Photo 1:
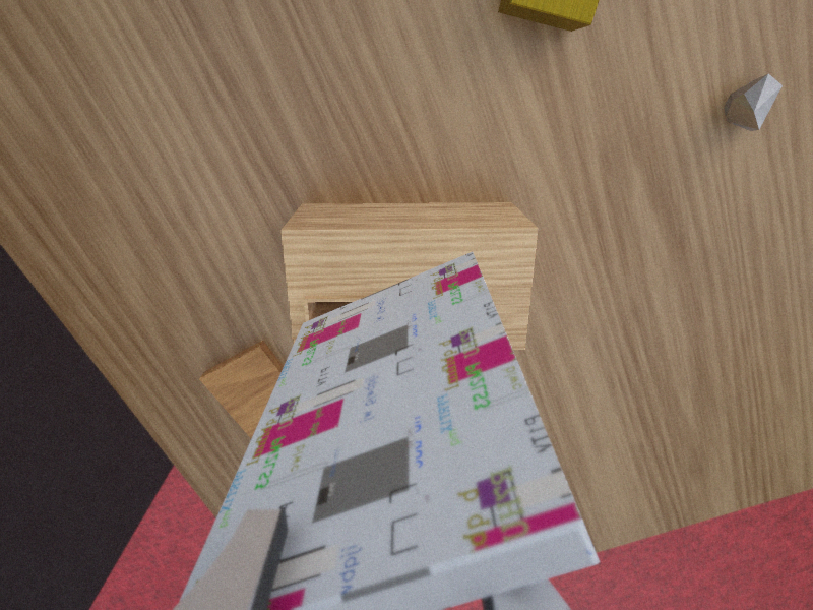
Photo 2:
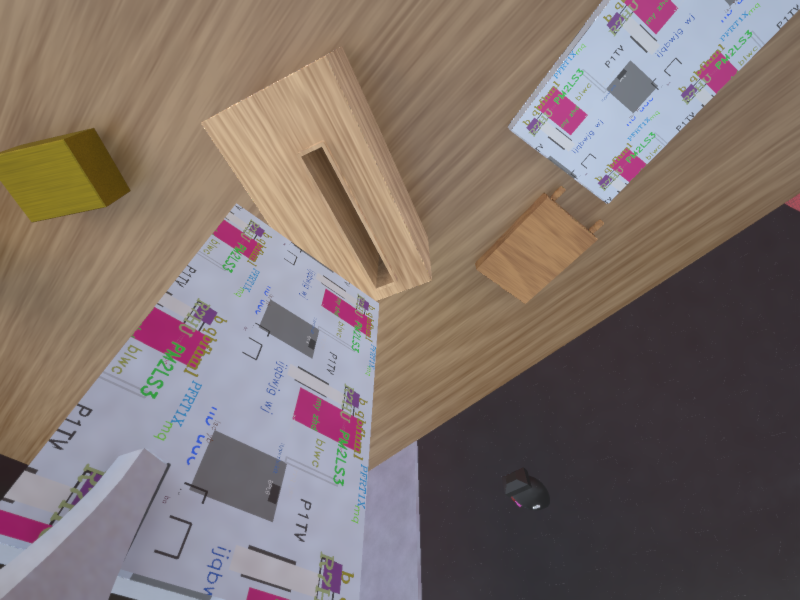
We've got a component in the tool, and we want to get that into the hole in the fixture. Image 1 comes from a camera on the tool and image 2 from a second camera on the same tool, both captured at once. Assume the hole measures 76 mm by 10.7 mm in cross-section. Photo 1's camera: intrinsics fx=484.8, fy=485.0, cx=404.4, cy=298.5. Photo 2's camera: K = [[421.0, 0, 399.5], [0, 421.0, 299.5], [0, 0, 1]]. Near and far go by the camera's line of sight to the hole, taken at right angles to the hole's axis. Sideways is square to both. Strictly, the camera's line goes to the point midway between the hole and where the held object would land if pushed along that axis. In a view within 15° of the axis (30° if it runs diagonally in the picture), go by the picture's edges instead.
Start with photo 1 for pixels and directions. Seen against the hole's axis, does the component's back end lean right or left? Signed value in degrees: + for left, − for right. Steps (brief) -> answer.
Tip at (390, 297)
50 mm back along its center line: (385, 361)
If it were straight, that would be at (389, 361)
The difference has a component of 3.7 px left
At about 3.21 px/mm, that's 3.7 / 3.21 = 1.2 mm
Its back end leans asin(1.2 / 50) = 1° that way, so its tip points right
Answer: 1

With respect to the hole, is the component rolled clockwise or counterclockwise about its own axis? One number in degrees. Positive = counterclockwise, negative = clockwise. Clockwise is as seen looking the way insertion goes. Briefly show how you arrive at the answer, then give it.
Across its tip, its midline runs from (309, 331) to (475, 262)
Matched to the hole, that would run from (298, 298) to (481, 297)
So it's rolled about 24° counterclockwise
Answer: 24

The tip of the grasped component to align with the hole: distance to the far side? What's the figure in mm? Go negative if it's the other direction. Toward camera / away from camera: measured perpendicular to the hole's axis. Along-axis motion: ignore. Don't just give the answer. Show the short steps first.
Photo 1: tip at (390, 297), hole at (389, 311)
Photo 2: tip at (307, 263), hole at (351, 224)
Let g be the gap along the axis, d the offset away from photo 1's camera, and s the offset to the right in photo 1
s ≈ 0.3 mm
In photo 1 it looks -5.6 mm out along the axis: 0.42 g + 0.91 d = -5.6
In photo 2 it looks 21.5 mm out along the axis: 0.43 g - 0.56 d - 0.71 s = 21.5
Solving: g = 26.5 mm, d = -18.4 mm
Answer: 18.4

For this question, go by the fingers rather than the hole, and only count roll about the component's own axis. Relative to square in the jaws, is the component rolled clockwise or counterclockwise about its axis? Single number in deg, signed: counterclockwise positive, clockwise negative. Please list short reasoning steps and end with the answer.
Across its tip, its midline runs from (309, 331) to (475, 262)
Square in the fingers, that would run from (298, 298) to (481, 297)
So it's rolled about 24° counterclockwise
Answer: 24
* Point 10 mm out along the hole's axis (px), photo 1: (389, 321)
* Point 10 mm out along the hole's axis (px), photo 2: (349, 233)
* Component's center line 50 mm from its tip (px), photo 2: (281, 337)
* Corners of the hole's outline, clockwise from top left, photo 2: (300, 156), (321, 146), (393, 281), (375, 288)
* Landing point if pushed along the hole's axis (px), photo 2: (317, 237)
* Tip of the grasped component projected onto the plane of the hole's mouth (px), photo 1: (390, 274)

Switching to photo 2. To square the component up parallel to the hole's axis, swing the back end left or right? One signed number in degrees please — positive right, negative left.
-1

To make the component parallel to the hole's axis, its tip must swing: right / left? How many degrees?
Right, 1°
